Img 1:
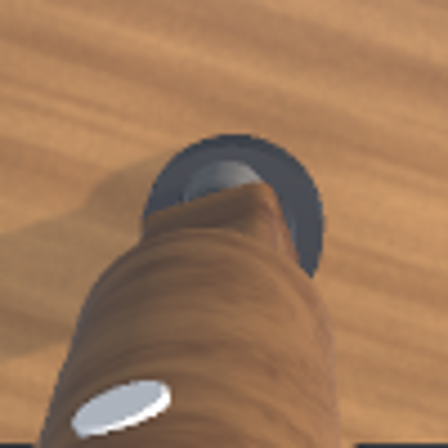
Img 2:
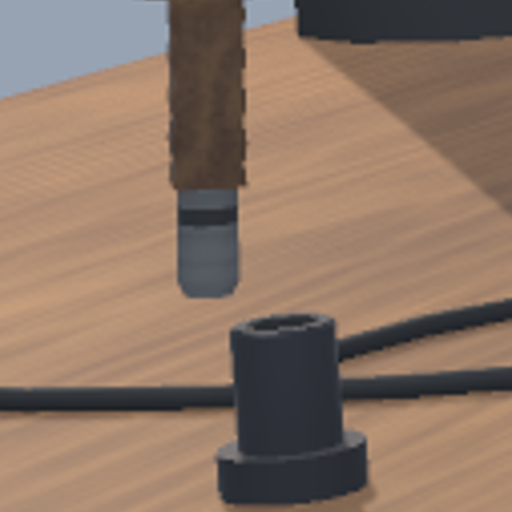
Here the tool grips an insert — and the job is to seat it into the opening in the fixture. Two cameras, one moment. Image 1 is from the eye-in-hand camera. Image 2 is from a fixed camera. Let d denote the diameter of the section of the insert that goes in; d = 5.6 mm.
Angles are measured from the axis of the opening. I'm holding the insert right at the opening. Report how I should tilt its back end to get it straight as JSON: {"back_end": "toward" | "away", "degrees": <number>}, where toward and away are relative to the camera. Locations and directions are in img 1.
{"back_end": "toward", "degrees": 3.0}
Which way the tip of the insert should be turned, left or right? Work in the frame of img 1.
It should be turned to the right.
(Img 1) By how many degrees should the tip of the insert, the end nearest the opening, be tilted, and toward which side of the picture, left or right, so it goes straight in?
1.7° to the right
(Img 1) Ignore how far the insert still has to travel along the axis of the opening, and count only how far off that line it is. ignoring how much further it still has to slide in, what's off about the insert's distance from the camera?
it's too close
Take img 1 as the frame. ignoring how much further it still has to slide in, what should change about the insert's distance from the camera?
make it farther
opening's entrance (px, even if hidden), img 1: (222, 279)
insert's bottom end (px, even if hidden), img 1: (226, 195)
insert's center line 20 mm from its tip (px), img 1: (212, 300)
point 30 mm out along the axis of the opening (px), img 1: (189, 434)
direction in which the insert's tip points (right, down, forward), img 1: [-0.02, -0.34, 0.94]
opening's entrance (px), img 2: (282, 322)
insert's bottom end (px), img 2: (208, 294)
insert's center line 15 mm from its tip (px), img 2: (207, 132)
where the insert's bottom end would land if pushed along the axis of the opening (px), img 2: (211, 325)
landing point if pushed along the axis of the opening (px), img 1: (229, 184)
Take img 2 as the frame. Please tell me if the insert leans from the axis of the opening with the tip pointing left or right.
left
